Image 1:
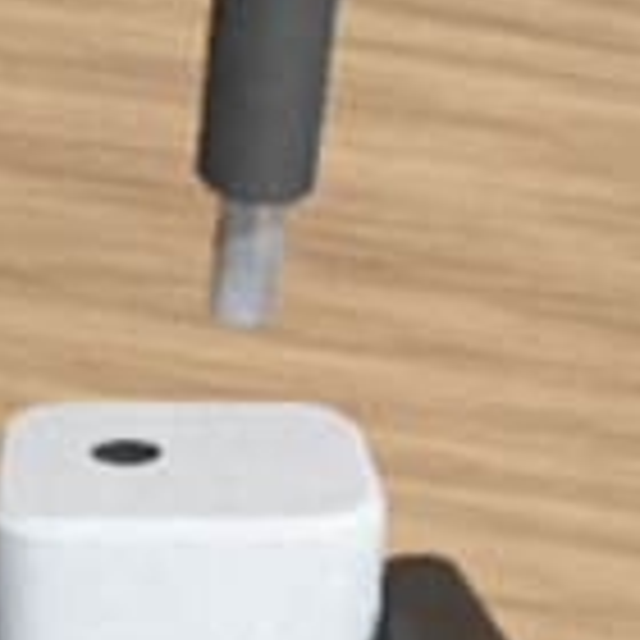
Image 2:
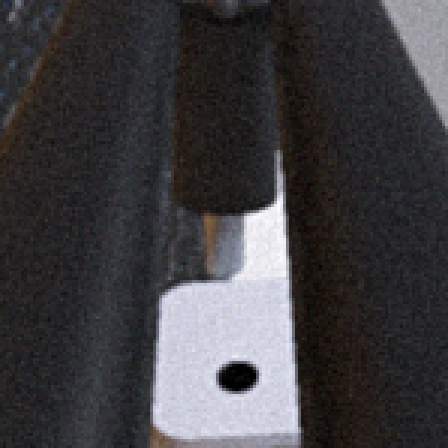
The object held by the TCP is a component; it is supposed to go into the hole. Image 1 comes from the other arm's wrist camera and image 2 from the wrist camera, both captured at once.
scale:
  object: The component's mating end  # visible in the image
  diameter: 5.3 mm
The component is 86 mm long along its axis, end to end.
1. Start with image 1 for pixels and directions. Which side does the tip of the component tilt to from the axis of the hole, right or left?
Left
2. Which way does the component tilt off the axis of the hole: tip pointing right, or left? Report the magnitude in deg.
Left, 4°
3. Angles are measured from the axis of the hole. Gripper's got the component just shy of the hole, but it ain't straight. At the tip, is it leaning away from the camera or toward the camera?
Away
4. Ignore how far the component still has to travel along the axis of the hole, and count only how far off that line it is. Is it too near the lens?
No
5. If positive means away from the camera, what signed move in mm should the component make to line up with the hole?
-0.8 mm
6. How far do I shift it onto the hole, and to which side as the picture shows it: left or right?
9.0 mm to the left
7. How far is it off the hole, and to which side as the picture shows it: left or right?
9.0 mm to the right
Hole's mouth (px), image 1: [126, 452]
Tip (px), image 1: [239, 312]
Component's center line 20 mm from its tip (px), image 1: [266, 64]
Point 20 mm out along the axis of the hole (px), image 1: [125, 211]
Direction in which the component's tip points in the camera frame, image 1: [-0.07, 0.86, 0.50]
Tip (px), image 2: [225, 265]
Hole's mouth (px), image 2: [237, 376]
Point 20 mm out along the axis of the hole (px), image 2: [222, 264]
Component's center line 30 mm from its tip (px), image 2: [225, 78]
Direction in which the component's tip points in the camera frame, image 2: [0.02, 0.93, 0.36]
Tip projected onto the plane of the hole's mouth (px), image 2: [234, 328]
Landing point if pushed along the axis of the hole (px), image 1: [236, 449]
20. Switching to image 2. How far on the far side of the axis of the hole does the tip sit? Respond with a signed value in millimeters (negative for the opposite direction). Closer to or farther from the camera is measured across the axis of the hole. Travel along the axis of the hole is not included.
+9.0
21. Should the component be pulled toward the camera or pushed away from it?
pulled
